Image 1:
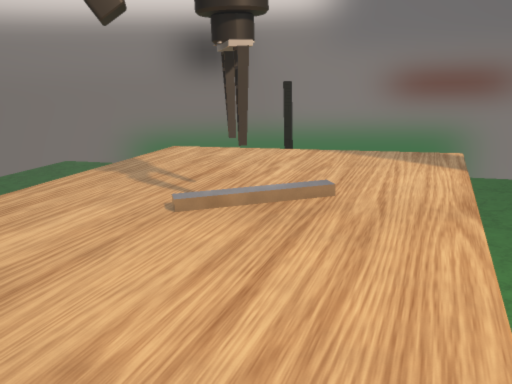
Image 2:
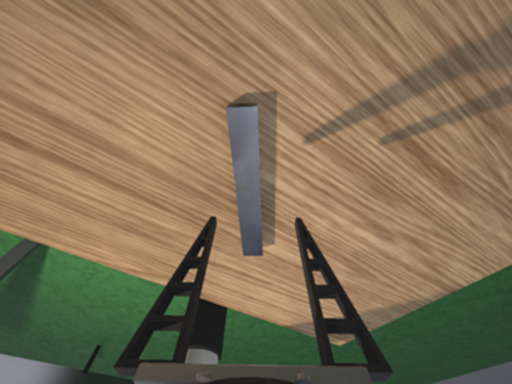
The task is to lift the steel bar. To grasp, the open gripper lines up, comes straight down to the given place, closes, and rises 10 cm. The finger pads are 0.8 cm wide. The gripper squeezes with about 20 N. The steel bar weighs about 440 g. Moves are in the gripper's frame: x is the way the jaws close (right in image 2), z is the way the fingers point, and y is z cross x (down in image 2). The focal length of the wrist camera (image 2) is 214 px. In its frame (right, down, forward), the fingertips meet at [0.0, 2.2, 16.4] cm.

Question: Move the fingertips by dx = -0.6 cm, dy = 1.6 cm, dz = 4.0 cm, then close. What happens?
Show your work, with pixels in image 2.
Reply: Open fingertips: [218, 205] and [281, 206]
Their height above the table: 2.5 cm
Way in: clear.
Between the pads: nothing. They close 1.1 cm short of it.
Answer: The fingers miss it, and close on air.

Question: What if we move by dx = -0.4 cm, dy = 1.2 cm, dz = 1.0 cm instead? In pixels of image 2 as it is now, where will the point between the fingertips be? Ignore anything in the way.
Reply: [250, 223]

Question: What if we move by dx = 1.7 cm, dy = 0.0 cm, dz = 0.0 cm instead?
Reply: [278, 221]
